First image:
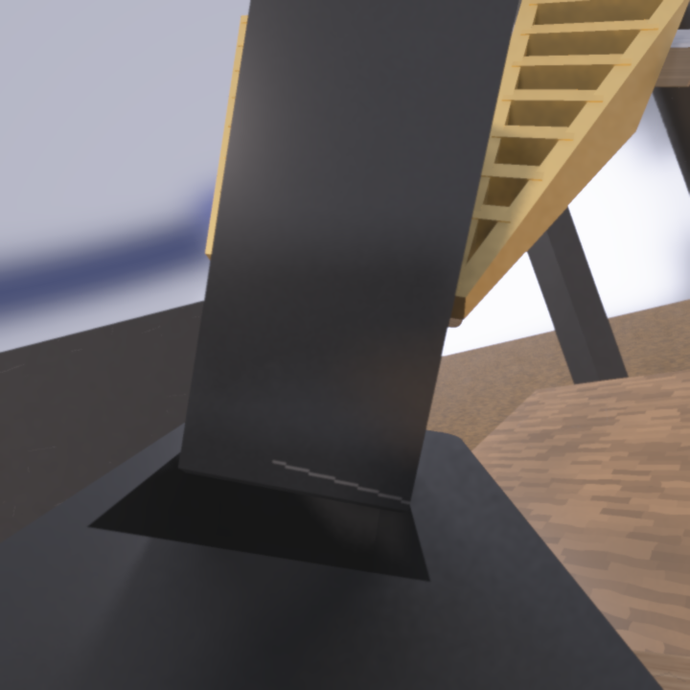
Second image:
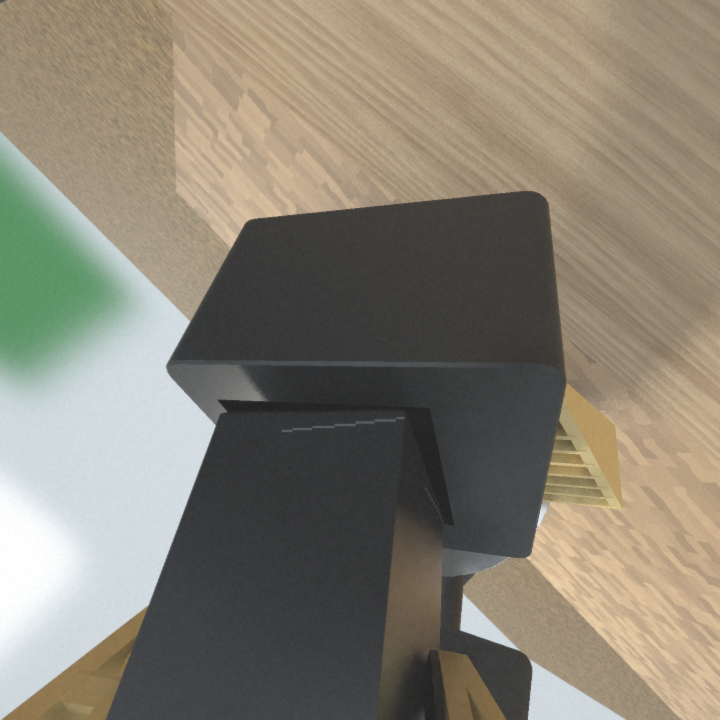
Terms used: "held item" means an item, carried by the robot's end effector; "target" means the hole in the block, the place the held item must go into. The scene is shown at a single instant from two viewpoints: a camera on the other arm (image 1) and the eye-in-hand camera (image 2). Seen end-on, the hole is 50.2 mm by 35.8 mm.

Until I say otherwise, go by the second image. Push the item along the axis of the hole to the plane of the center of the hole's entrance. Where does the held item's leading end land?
(351, 457)

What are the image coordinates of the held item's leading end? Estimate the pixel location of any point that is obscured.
(349, 469)

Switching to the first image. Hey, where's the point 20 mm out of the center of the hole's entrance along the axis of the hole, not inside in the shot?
(309, 342)

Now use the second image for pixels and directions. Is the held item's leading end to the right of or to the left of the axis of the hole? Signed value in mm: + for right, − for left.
-1

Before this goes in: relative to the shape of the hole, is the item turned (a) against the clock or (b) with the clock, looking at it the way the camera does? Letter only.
a

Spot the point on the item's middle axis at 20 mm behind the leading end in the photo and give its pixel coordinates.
(329, 589)

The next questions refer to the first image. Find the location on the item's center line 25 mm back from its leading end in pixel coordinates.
(334, 298)

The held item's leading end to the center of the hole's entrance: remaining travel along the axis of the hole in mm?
2 mm

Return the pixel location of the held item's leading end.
(307, 439)

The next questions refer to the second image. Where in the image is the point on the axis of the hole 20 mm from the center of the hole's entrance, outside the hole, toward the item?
(330, 580)

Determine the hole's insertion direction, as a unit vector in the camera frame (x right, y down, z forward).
[0.20, -0.79, 0.58]

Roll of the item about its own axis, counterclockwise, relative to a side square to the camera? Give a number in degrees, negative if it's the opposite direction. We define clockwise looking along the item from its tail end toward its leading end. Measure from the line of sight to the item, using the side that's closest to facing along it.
+20

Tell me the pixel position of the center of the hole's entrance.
(353, 472)

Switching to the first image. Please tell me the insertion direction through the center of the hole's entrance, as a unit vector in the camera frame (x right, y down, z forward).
[-0.14, 0.99, 0.09]

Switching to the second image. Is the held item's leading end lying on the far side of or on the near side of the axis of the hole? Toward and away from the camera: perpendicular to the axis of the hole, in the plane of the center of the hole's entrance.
near side

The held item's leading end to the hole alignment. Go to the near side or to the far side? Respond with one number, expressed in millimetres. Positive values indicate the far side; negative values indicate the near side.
+7

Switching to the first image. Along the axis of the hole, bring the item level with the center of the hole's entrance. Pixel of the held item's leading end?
(306, 452)

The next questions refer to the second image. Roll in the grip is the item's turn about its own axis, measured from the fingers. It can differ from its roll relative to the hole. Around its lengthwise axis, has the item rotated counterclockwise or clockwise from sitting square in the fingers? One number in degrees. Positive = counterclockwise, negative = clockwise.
+21

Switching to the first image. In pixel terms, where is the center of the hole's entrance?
(293, 465)

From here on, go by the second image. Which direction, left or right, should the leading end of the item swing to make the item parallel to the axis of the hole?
right

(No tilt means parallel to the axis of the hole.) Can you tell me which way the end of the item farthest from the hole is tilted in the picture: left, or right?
Right

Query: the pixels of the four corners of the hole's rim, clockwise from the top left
(216, 399), (429, 407), (454, 525), (310, 508)

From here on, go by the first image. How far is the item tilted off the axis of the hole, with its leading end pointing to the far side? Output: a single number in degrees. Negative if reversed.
+1
